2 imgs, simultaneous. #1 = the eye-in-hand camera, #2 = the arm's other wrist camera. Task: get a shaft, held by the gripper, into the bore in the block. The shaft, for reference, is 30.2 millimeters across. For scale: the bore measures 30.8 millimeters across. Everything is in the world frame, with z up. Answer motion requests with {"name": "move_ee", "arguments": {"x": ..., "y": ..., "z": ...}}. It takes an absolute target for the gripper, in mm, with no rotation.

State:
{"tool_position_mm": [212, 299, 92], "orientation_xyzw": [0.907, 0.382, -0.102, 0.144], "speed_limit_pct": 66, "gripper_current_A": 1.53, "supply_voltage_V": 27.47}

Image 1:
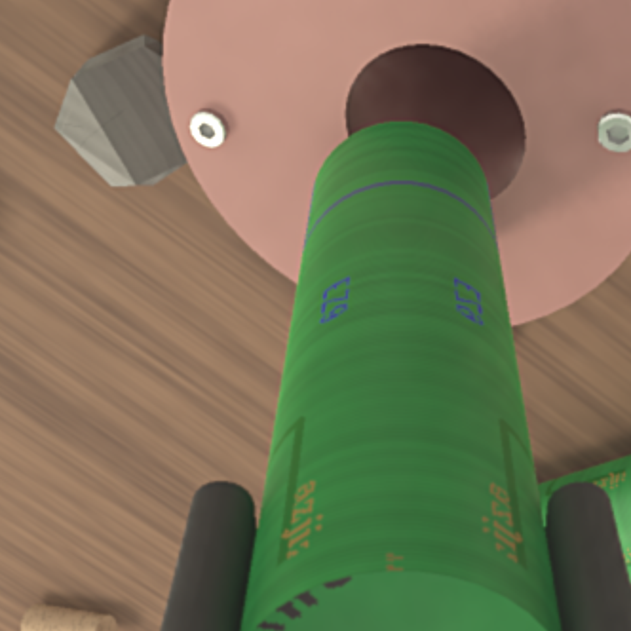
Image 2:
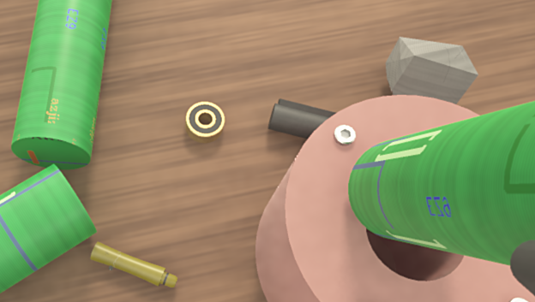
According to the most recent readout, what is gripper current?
1.53 A
